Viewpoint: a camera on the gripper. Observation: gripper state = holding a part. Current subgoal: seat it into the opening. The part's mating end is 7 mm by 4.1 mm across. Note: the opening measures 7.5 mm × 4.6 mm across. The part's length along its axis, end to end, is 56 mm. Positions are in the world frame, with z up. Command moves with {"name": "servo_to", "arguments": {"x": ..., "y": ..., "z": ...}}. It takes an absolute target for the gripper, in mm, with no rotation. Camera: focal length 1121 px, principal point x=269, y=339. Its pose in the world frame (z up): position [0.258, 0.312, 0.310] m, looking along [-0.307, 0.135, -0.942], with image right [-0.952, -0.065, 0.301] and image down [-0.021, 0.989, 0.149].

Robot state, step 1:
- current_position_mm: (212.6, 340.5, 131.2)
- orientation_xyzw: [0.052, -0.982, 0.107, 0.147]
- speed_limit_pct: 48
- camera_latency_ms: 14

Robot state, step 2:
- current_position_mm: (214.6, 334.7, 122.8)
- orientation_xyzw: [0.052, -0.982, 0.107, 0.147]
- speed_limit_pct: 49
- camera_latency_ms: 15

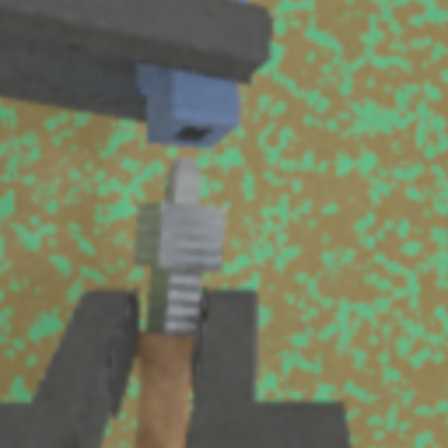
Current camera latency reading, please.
15 ms
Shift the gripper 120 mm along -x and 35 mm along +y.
{"name": "servo_to", "arguments": {"x": 94.6, "y": 369.7, "z": 122.8}}
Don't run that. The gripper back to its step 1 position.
{"name": "servo_to", "arguments": {"x": 212.6, "y": 340.5, "z": 131.2}}
